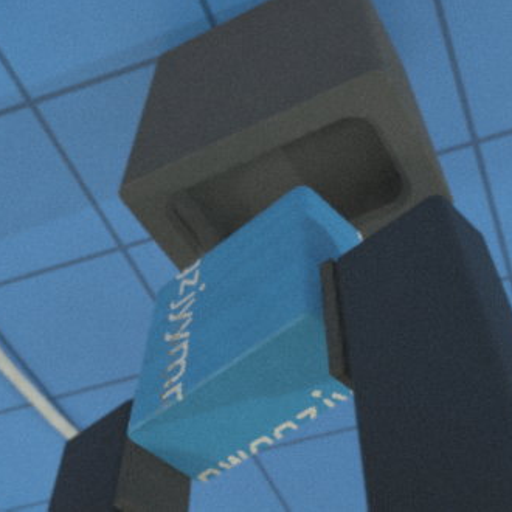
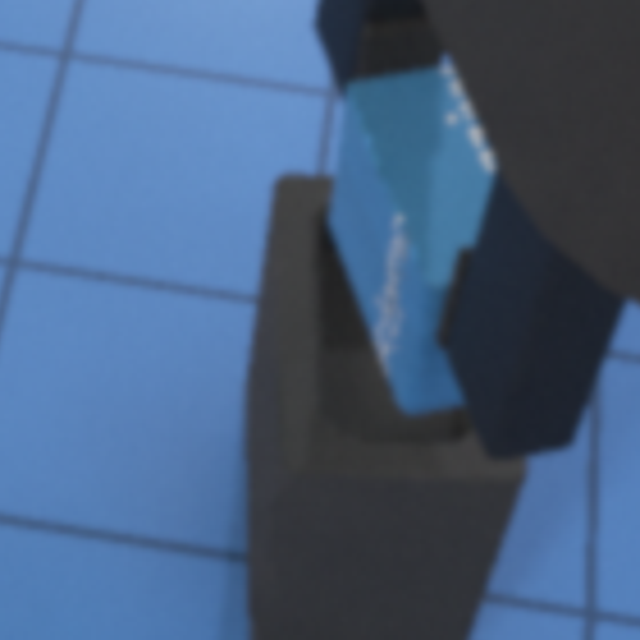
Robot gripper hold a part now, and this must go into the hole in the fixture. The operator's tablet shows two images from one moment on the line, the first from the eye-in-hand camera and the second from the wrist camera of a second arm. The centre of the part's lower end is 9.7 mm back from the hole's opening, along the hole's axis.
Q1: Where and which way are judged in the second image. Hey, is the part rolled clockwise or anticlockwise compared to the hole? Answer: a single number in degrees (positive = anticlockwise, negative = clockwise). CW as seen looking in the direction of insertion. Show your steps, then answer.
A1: Across its leading end, its midline runs from (362, 313) to (471, 292)
Matched to the hole, that would run from (360, 301) to (474, 304)
So it's rolled about 15° anticlockwise
So: 15
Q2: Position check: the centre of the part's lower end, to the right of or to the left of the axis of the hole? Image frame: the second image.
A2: right
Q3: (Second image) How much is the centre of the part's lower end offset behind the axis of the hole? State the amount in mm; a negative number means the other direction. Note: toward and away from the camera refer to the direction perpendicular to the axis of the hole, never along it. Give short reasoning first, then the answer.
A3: The second image: leading end at (417, 303), hole at (395, 316)
The first image: leading end at (256, 265), hole at (287, 201)
Let g be the gap along the axis, d the offset away from the second image's camera, and s the offset to the right in the second image
s ≈ 2.1 mm
In the second image it looks 2.0 mm out along the axis: 0.61 g + 0.79 d - 0.01 s = 2.0
In the first image it looks -4.5 mm across the axis (right is positive): 0.98 d + 0.2 s = -4.5
Solving: g = 9.8 mm, d = -5.0 mm
So: -5.0
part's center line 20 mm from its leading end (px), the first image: (251, 392)
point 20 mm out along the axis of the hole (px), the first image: (292, 306)
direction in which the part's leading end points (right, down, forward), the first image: [0.00, -0.47, 0.88]
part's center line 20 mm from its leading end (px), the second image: (440, 182)
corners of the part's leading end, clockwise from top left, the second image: (325, 216), (431, 197), (515, 395), (402, 418)
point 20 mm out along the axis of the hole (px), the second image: (421, 203)
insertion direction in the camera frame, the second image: [-0.04, 0.62, 0.78]
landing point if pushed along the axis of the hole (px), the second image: (404, 355)
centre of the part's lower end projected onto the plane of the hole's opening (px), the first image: (257, 218)
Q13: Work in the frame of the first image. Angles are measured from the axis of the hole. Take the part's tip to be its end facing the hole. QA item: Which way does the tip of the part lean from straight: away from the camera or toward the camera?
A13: The tip leans 2° away from the camera.
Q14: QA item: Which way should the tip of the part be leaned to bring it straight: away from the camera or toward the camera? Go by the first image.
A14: The tip should be leaned 2° toward the camera.
